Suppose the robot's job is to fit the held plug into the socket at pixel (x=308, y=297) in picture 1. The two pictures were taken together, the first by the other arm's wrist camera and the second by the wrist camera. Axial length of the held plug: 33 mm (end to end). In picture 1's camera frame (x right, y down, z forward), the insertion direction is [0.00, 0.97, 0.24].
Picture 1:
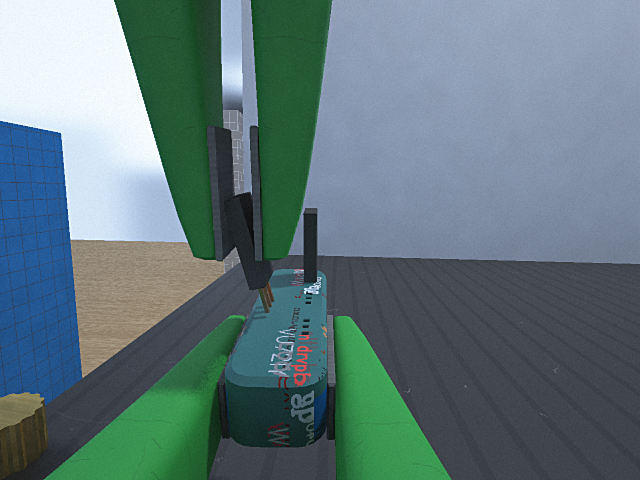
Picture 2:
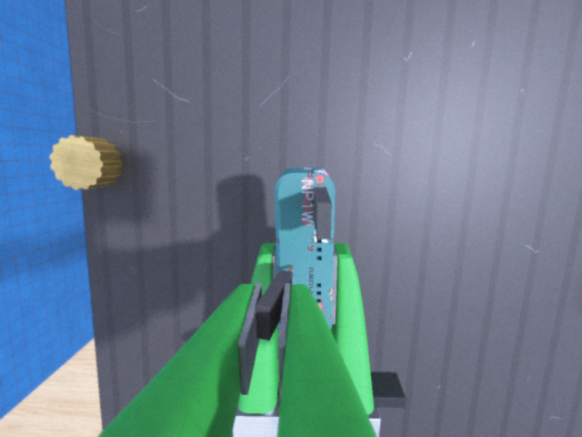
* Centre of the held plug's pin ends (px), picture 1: [270, 306]
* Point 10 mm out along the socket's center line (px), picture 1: [308, 267]
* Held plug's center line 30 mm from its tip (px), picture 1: [239, 205]
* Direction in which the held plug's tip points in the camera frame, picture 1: [0.24, 0.94, 0.25]
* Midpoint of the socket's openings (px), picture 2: [319, 249]
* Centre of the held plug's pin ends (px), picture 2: [292, 274]
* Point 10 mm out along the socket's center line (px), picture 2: [320, 260]
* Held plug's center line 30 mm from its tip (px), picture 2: [265, 318]
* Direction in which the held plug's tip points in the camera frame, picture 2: [0.27, -0.29, 0.92]
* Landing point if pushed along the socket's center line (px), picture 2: [292, 273]
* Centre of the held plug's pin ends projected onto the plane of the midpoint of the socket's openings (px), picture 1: [270, 311]

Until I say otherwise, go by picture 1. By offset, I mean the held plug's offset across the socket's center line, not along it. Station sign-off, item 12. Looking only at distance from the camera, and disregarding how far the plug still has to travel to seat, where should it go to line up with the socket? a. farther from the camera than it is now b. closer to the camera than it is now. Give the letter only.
a

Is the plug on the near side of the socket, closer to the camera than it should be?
Yes

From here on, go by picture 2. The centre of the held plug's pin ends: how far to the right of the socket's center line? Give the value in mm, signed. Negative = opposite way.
-11

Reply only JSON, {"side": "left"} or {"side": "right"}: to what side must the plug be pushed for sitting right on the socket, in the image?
{"side": "right"}
